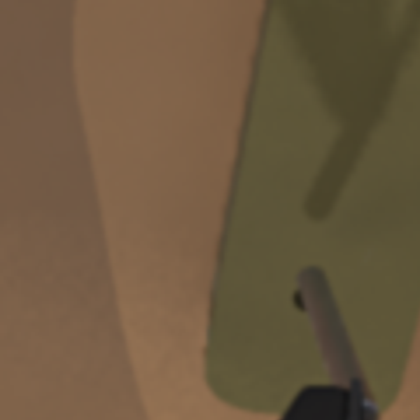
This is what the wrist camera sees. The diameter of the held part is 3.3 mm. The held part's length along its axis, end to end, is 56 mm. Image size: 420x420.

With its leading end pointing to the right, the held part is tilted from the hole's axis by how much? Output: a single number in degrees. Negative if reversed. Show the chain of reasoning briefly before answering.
Leading end at (310, 276)
10 mm back along its center line: (328, 326)
If it were straight, that would be at (313, 327)
The difference has a component of 15.4 px to the right
At about 9.92 px/mm, that's 15.4 / 9.92 = 1.6 mm
Its back end leans asin(1.6 / 10) = 9° that way, so its leading end points to the left
=> -9
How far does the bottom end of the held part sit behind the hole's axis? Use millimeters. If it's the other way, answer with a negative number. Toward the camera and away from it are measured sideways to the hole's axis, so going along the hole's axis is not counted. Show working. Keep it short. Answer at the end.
Leading end at (310, 276), hole at (310, 298)
Gap along the axis ≈ 7.4 mm
Pushed straight in, it lands at (309, 243)
Its miss has a component of 54.9 px toward the viewer
Scale that way ≈ 7.03 px/mm
Offset = 54.9 / 7.03 = 7.8 mm
=> -7.8
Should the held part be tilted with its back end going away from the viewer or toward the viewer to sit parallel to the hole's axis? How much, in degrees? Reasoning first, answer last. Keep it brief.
Leading end at (310, 276)
10 mm back along its center line: (328, 326)
If it were straight, that would be at (313, 327)
The difference has a component of 1.0 px away from the viewer
At about 7.69 px/mm, that's 1.0 / 7.69 = 0.1 mm
Its back end leans asin(0.1 / 10) = 1° that way, so its leading end points toward the viewer
=> 1 degree toward
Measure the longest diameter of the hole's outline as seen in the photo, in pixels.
35
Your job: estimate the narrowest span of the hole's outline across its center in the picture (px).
28
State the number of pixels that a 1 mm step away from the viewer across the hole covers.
6.8
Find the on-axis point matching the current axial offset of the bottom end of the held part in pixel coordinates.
(312, 333)
